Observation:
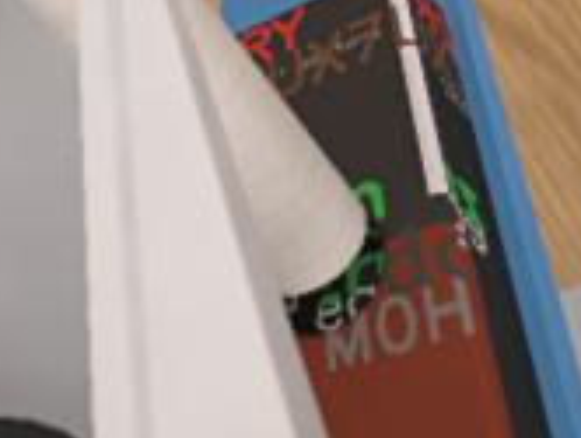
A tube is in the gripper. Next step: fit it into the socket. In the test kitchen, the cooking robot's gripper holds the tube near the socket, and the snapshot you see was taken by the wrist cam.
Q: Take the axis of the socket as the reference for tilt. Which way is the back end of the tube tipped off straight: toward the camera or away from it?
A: The back end is tipped away from the camera.

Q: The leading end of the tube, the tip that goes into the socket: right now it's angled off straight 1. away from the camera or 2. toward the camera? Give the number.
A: 2

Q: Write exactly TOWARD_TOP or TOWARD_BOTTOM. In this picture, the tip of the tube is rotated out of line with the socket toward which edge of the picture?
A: TOWARD_BOTTOM

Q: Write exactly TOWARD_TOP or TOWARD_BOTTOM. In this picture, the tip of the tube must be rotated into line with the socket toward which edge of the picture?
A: TOWARD_TOP

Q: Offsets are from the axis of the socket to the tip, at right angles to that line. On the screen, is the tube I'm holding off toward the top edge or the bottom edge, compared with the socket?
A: top

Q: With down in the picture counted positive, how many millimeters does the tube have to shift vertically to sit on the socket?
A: 1.4 mm

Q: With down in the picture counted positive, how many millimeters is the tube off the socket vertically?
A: -1.4 mm
